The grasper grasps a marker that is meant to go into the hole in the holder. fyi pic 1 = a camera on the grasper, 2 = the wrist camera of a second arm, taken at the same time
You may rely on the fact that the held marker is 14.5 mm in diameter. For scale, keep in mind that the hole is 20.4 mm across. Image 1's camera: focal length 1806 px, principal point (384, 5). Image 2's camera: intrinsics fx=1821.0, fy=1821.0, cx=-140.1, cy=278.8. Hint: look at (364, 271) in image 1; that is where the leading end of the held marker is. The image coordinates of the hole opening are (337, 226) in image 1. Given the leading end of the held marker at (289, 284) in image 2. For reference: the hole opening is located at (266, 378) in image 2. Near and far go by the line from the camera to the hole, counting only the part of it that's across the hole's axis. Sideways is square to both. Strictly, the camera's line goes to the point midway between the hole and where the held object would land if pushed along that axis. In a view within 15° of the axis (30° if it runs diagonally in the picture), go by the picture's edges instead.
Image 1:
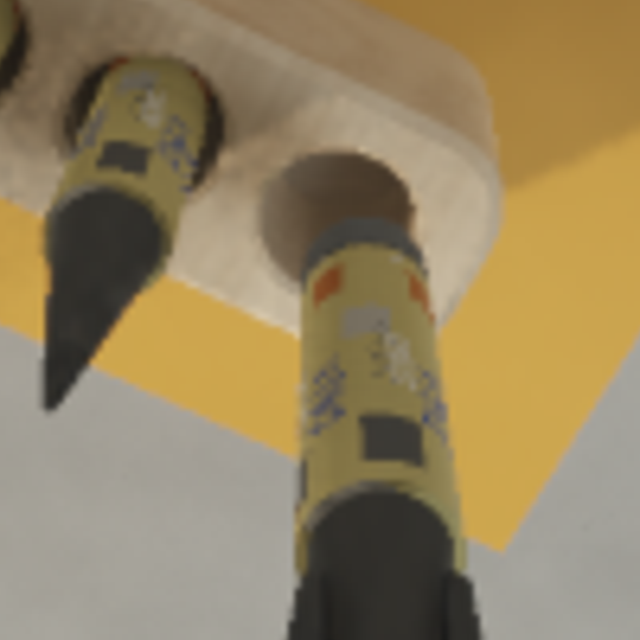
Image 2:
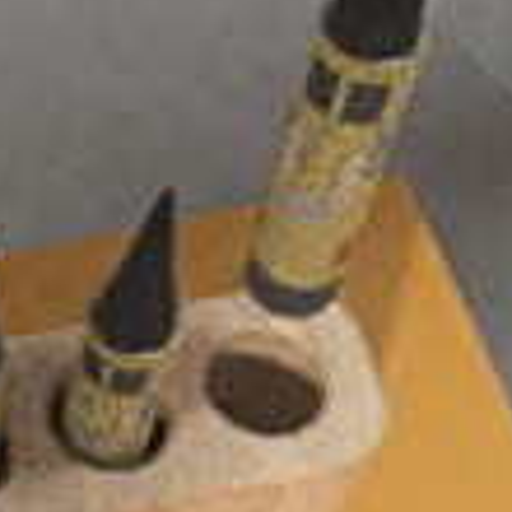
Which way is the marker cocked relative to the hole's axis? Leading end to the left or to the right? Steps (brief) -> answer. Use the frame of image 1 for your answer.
Leading end at (364, 271)
50 mm back along its center line: (377, 491)
If it were straight, that would be at (357, 519)
The difference has a component of 18.1 px to the right
At about 11.14 px/mm, that's 18.1 / 11.14 = 1.6 mm
Its back end leans asin(1.6 / 50) = 2° that way, so its leading end points to the left
Final answer: Left
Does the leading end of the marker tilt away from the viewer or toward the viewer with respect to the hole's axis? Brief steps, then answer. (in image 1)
If it were straight, the marker would be seen about 26° from end-on
It's seen about 23° from end-on
Its back end leans 26 - 23 = 3° toward the viewer, so its leading end points away from the viewer
Final answer: Away
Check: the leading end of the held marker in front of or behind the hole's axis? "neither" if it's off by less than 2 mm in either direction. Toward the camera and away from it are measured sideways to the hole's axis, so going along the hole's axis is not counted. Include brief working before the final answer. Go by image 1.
Image 1: leading end at (364, 271), hole at (337, 226)
Image 2: leading end at (289, 284), hole at (266, 378)
Let g be the gap along the axis, d the offset away from image 1's camera, and s the offset to the right in image 1
s ≈ 3.6 mm
In image 1 it looks 5.0 mm out along the axis: 0.42 g + 0.91 d - 0.02 s = 5.0
In image 2 it looks 15.4 mm out along the axis: 0.5 g - 0.38 d + 0.78 s = 15.4
Solving: g = 21.8 mm, d = -4.5 mm
Final answer: In front
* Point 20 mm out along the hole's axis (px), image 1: (332, 297)
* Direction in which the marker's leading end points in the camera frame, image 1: [-0.03, -0.25, 0.97]
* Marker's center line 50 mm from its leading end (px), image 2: (356, 79)
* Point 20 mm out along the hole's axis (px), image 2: (290, 320)
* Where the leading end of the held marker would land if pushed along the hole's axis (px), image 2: (263, 349)
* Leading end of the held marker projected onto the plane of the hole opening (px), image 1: (366, 196)
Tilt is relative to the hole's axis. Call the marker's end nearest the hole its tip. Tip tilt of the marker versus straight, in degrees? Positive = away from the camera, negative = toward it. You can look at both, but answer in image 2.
-3°
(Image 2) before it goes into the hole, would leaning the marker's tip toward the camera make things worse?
yes
